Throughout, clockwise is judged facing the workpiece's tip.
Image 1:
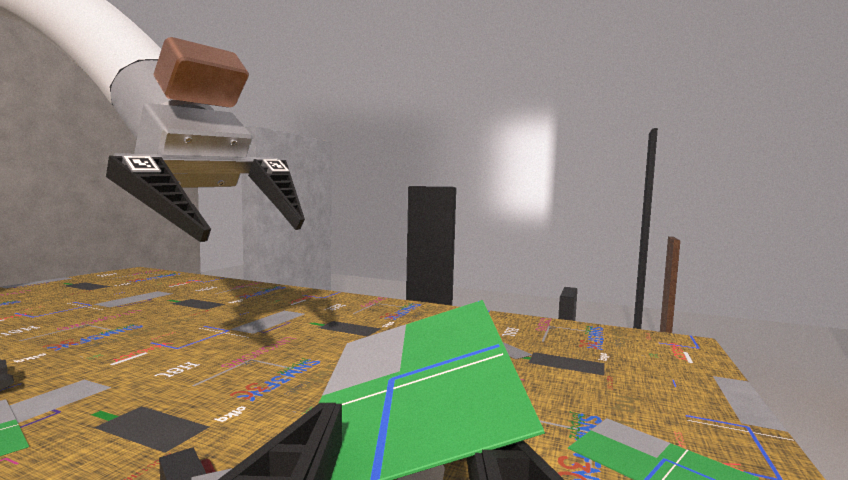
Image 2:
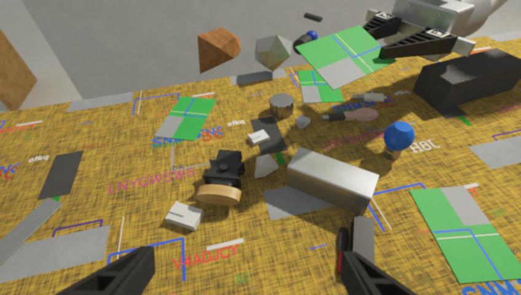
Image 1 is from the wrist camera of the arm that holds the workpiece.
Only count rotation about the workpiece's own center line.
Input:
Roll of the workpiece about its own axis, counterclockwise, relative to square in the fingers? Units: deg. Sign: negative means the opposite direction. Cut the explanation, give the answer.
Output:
-20

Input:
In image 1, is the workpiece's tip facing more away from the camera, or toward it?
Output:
Away
